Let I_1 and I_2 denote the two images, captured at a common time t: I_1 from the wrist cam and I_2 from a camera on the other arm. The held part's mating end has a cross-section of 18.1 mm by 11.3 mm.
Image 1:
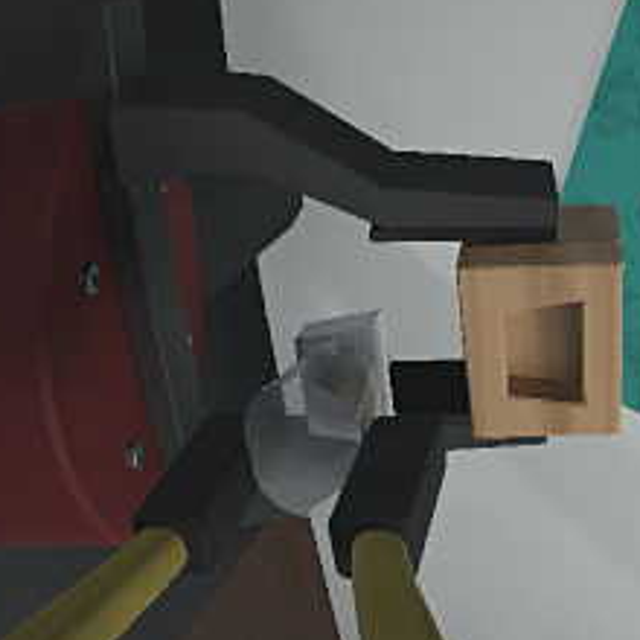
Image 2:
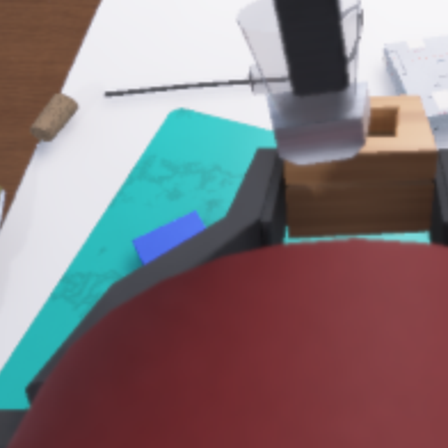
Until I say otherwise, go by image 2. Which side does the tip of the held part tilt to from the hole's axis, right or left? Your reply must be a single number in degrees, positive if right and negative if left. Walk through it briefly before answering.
Tip at [325, 149]
10 mm back along its center line: [316, 102]
If it were straight, that would be at [325, 100]
The difference has a component of 8.3 px left
At about 5.95 px/mm, that's 8.3 / 5.95 = 1.4 mm
Its back end leans asin(1.4 / 10) = 8° that way, so its tip points right
Answer: 8

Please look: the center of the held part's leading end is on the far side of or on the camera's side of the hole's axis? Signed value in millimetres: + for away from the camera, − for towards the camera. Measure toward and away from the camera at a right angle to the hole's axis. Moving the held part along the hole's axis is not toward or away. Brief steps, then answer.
Image 2: tip at [325, 149], hole at [358, 121]
Image 1: tip at [356, 357], hole at [543, 356]
Let g be the gap along the axis, d the offset away from image 2's camera, and s the offset to the right in image 2
s ≈ -6.5 mm
In image 2 it looks -5.0 mm out along the axis: 0.85 g + 0.52 d + 0.01 s = -5.0
In image 1 it looks -27.3 mm across the axis (right is positive): 1.0 d + 0.01 s = -27.3
Solving: g = 10.9 mm, d = -27.2 mm
Answer: -27.2

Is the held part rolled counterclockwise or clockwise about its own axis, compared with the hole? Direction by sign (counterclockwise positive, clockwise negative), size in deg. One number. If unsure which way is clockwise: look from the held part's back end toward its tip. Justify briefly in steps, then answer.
Across its tip, its midline runs from [294, 153] to [356, 144]
Matched to the hole, that would run from [294, 153] to [356, 144]
So it's rolled about 0°
Answer: 0

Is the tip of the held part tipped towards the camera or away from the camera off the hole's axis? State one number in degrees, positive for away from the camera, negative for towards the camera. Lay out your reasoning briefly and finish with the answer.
If it were straight, the held part would be seen about 56° from end-on
It's seen about 54° from end-on
Its back end leans 56 - 54 = 2° towards the camera, so its tip points away from the camera
Answer: 2

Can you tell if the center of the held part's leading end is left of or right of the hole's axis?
Left

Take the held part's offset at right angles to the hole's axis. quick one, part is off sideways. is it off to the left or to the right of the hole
to the left
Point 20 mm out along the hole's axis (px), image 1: [540, 433]
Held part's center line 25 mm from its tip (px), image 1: [309, 443]
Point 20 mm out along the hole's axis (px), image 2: [360, 40]
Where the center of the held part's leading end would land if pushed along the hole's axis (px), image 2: [325, 197]
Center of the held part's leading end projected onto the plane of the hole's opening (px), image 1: [369, 320]

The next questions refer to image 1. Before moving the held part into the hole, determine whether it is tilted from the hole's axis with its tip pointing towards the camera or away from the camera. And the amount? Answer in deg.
Away, 7 degrees

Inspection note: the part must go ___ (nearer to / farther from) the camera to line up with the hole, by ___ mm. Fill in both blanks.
Farther from, 1.3 mm

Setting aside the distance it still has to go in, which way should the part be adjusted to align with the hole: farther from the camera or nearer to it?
Farther
